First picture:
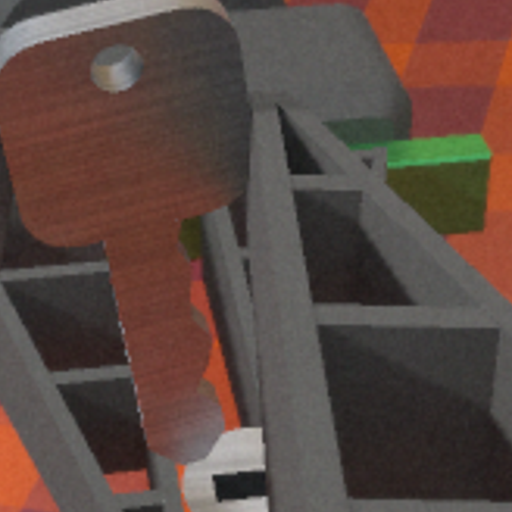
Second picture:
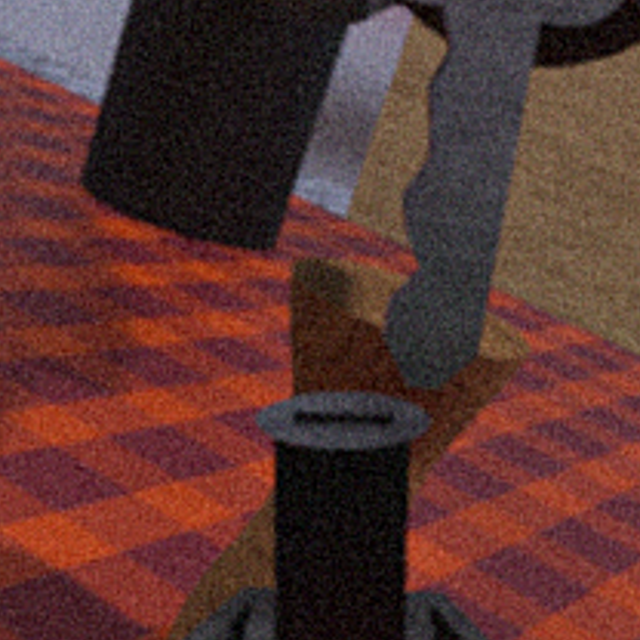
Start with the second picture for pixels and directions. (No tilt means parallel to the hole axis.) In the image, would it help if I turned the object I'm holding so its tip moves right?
Yes
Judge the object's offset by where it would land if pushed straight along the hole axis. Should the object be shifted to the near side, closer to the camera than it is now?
No
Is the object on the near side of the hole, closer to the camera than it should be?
Yes
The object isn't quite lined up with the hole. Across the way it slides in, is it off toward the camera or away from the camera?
toward
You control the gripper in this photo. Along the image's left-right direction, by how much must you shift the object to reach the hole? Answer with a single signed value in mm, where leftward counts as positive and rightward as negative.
+5.8 mm
